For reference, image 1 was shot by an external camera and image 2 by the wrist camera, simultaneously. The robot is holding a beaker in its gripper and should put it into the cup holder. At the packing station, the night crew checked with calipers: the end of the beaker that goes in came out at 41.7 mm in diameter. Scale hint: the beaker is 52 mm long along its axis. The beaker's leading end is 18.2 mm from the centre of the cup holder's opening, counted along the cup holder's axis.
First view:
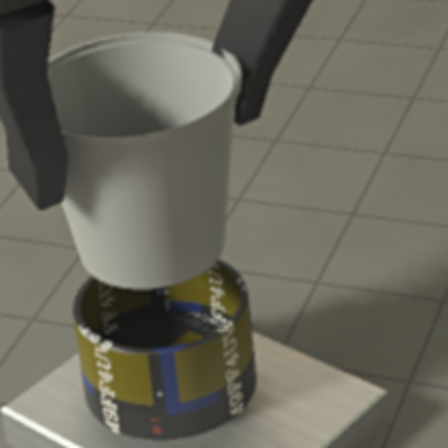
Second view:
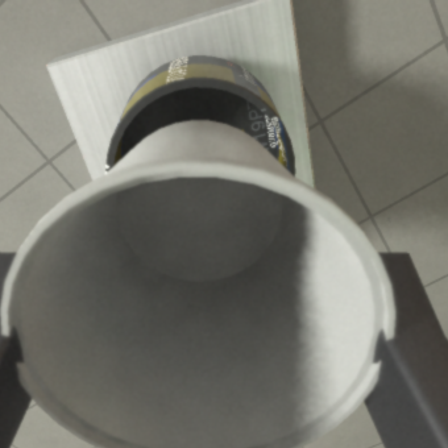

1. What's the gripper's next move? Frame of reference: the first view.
It's lined up and straight, so push it straight in.
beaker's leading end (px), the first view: (152, 245)
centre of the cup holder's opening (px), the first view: (160, 298)
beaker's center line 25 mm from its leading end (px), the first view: (142, 169)
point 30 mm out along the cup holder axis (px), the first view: (149, 208)
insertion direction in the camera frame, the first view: [0.12, 0.93, 0.34]
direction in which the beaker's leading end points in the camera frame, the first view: [0.12, 0.93, 0.34]
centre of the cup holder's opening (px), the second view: (200, 180)
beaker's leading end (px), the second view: (199, 209)
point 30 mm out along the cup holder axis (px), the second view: (201, 231)
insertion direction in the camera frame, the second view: [0.00, -0.60, 0.80]
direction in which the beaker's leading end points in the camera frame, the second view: [0.01, -0.60, 0.80]
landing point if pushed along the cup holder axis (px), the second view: (199, 181)
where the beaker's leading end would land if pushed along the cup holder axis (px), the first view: (159, 299)
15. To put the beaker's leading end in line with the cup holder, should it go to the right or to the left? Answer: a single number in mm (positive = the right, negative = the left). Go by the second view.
0.4
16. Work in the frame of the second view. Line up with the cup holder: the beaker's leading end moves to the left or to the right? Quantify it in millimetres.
0.4 mm right
